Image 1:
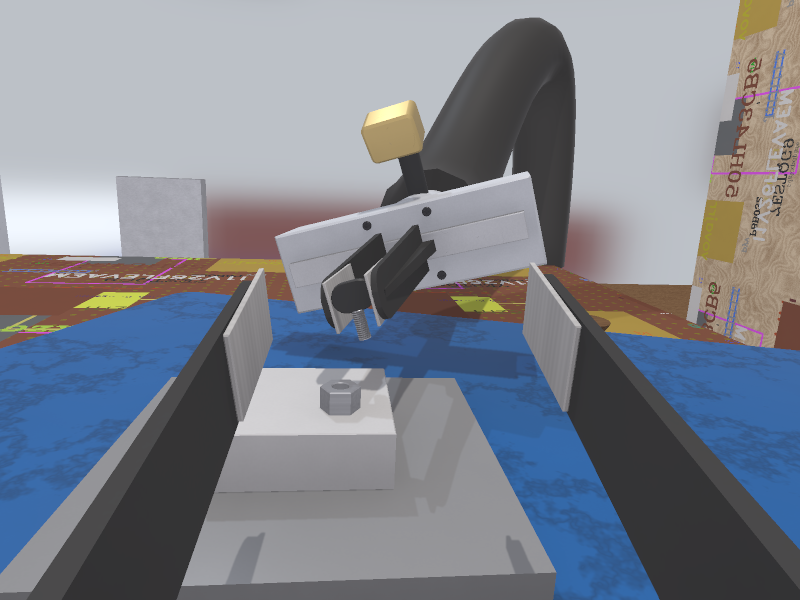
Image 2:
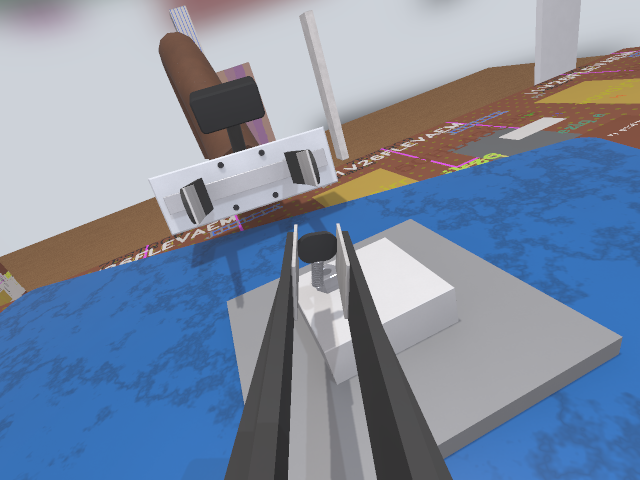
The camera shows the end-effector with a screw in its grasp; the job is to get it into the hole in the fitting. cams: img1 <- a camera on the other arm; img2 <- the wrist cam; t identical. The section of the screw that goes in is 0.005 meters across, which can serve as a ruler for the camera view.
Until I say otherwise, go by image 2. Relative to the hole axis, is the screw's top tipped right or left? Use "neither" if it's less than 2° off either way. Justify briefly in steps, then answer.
Tip at x=317, y=284
20 mm back along its center line: x=317, y=239
If it were straight, that would be at x=302, y=243
The difference has a component of 15.0 px right
At about 2.65 px/mm, that's 15.0 / 2.65 = 5.7 mm
Its top leans asin(5.7 / 20) = 17° that way, so its tip points left
Answer: Right
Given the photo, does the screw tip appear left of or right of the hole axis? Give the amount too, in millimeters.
Left, 5.1 mm
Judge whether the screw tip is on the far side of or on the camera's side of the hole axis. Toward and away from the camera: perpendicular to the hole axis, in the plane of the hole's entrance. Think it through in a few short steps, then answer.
Image 2: tip at x=317, y=284, hole at x=325, y=271
Image 1: tip at x=365, y=338, hole at x=340, y=385
Let g be the gap along the axis, d the offset away from image 2's camera, and s the offset to the right in image 2
s ≈ -5.1 mm
In image 2 it looks -4.1 mm out along the axis: 0.84 g + 0.55 d + 0.01 s = -4.1
In image 1 it looks 17.7 mm out along the axis: 0.92 g - 0.38 d + 0.06 s = 17.7
Solving: g = 10.1 mm, d = -22.8 mm
Answer: Camera's side
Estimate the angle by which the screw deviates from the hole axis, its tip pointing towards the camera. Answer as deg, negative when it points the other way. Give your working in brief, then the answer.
Tip at x=317, y=284
20 mm back along its center line: x=317, y=239
If it were straight, that would be at x=302, y=243
The difference has a component of 0.7 px away from the camera
At about 1.22 px/mm, that's 0.7 / 1.22 = 0.6 mm
Its top leans asin(0.6 / 20) = 2° that way, so its tip points towards the camera
Answer: +2
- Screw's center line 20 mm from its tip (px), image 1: x=351, y=288
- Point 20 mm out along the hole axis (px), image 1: x=341, y=329
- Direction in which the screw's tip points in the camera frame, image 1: [0.25, 0.94, 0.23]
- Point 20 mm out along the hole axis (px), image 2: x=313, y=236
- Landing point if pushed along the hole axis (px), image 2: x=324, y=303
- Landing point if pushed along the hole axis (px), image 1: x=364, y=363
